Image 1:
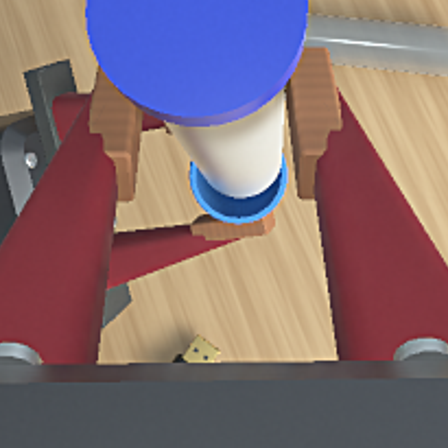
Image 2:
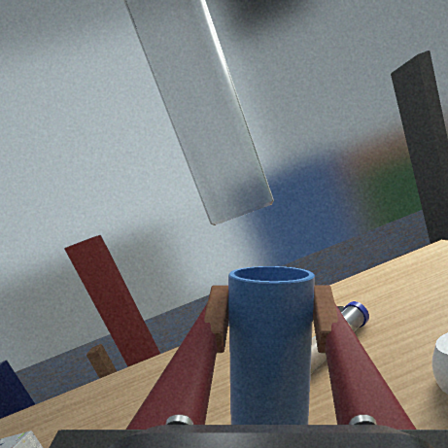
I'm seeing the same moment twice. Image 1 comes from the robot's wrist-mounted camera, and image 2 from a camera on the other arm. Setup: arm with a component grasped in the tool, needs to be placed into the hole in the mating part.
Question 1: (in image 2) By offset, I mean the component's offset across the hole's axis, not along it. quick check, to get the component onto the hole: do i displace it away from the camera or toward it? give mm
toward the camera, 2.7 mm
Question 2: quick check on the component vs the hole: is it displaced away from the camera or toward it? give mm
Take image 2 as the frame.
away from the camera, 2.7 mm
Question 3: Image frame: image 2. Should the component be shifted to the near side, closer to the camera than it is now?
Yes
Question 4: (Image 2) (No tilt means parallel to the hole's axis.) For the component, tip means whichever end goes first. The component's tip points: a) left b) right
b
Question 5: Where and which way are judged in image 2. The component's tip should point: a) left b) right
a
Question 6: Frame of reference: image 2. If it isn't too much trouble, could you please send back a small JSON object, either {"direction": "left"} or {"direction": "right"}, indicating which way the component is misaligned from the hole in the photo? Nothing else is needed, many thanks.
{"direction": "left"}
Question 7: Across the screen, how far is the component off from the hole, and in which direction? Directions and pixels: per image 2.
9.7 mm to the left
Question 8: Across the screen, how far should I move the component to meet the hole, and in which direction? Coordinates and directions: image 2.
9.7 mm to the right
